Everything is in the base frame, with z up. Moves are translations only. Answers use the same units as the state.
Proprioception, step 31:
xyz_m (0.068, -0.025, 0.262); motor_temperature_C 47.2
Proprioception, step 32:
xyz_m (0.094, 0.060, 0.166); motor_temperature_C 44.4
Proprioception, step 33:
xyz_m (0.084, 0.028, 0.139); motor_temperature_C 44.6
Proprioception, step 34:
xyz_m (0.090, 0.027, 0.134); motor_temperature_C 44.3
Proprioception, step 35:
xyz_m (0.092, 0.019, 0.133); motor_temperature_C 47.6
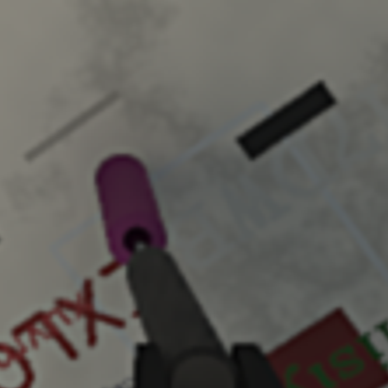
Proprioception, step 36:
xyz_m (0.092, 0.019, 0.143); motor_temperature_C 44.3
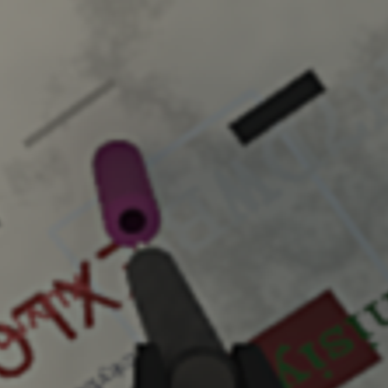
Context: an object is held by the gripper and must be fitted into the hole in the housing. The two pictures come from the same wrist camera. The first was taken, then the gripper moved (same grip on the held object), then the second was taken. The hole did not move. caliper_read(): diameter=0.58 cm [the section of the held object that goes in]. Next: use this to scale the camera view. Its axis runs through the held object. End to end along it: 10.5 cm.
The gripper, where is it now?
(0.092, 0.019, 0.143)
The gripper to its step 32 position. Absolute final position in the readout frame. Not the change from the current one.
(0.094, 0.060, 0.166)
